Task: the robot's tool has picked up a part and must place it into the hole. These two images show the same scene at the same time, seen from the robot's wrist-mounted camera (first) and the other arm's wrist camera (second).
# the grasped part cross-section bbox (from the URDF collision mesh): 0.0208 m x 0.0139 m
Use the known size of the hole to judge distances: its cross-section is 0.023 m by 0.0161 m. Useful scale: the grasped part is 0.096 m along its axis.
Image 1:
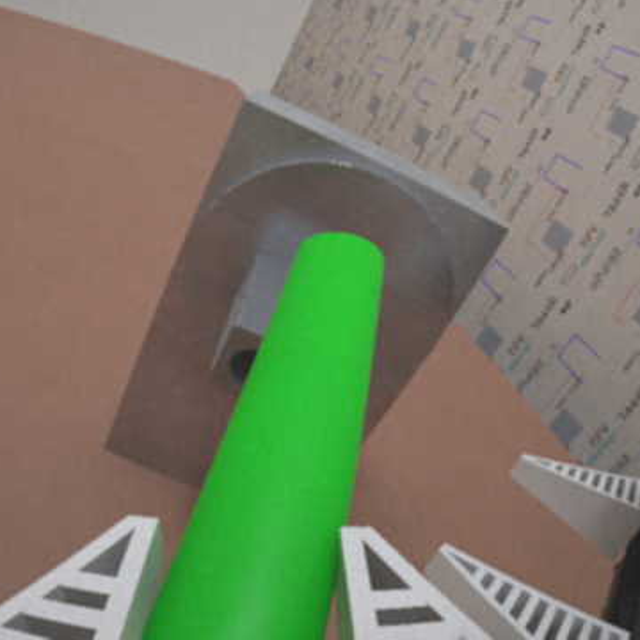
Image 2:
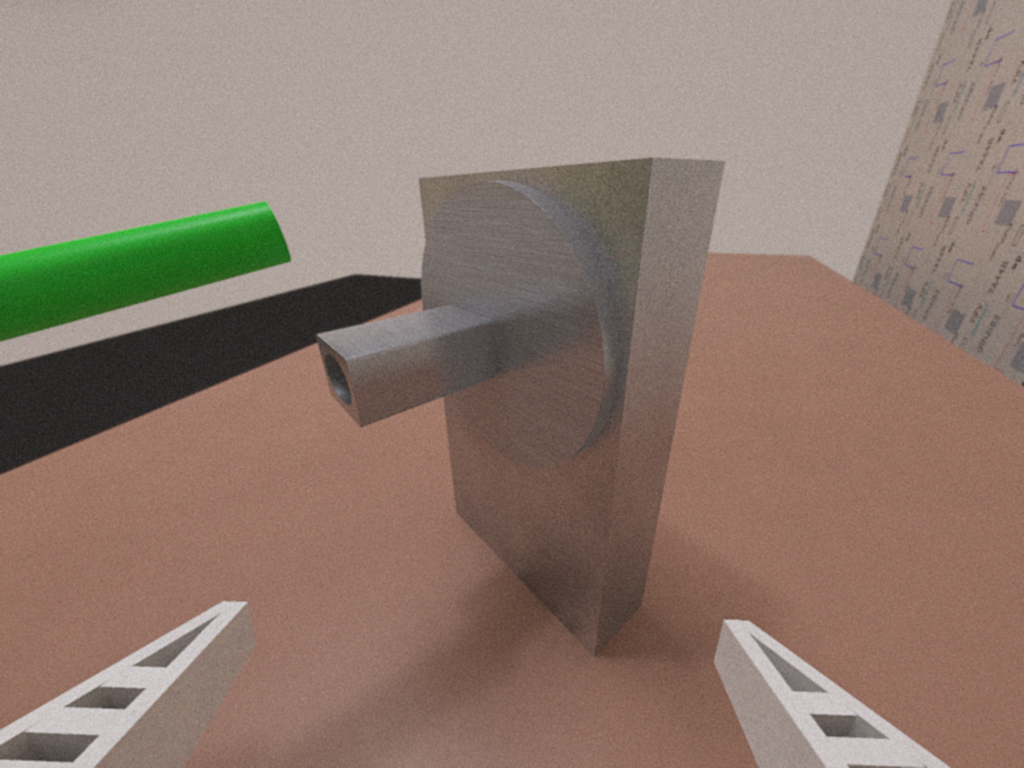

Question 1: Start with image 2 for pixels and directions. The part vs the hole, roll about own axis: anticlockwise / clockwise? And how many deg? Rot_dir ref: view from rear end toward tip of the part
Anticlockwise, 23°
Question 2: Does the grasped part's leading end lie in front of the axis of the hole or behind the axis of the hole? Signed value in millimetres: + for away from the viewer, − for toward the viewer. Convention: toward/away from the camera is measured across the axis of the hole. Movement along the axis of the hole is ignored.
-11
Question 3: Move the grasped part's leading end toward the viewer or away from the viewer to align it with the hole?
Away
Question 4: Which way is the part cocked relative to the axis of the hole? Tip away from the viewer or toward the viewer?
Toward
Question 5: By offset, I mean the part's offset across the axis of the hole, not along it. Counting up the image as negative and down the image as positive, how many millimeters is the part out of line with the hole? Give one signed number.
-42 mm
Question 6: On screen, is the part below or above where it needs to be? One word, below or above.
above
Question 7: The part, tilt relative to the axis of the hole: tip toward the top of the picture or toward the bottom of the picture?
Up
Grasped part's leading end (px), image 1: [340, 258]
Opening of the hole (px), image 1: [267, 375]
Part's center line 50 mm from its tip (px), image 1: [300, 411]
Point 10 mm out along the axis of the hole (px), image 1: [263, 397]
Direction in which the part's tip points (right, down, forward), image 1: [0.22, -0.45, 0.86]
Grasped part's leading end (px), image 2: [278, 233]
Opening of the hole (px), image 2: [337, 379]
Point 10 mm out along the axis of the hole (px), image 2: [303, 389]
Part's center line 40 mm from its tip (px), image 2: [74, 282]
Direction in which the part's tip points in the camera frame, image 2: [0.80, -0.42, 0.44]
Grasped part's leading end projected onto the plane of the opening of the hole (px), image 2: [302, 231]
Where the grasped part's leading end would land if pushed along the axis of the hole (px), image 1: [340, 249]
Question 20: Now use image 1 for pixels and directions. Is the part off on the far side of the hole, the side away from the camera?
No
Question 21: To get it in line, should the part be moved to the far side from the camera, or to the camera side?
To the far side from the camera, 40 mm.
